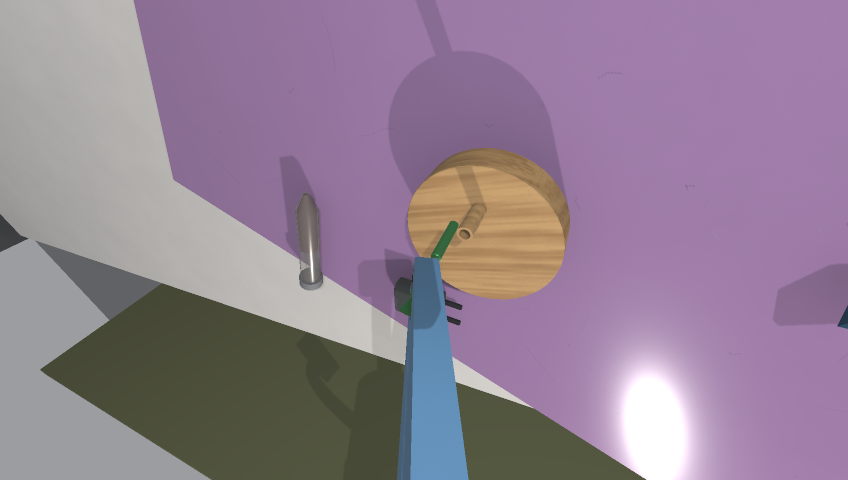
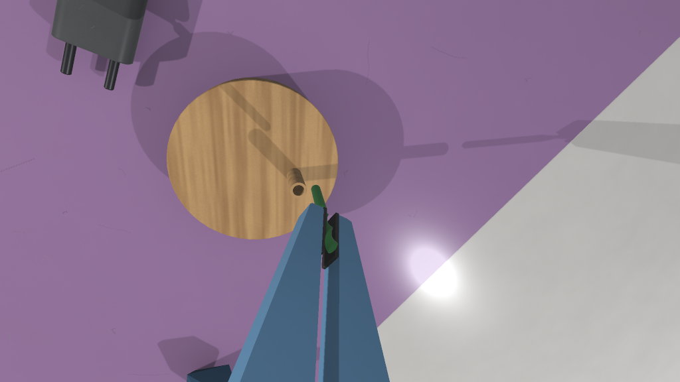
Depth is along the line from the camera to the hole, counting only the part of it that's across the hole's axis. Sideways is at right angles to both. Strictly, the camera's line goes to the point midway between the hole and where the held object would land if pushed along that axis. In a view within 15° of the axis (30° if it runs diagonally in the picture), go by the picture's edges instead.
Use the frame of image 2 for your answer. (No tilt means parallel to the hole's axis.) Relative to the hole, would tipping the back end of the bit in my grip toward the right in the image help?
Yes
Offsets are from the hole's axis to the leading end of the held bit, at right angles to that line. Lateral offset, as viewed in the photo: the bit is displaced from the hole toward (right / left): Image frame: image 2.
Right
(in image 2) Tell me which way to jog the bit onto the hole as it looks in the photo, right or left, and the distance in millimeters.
Left, 9 millimeters
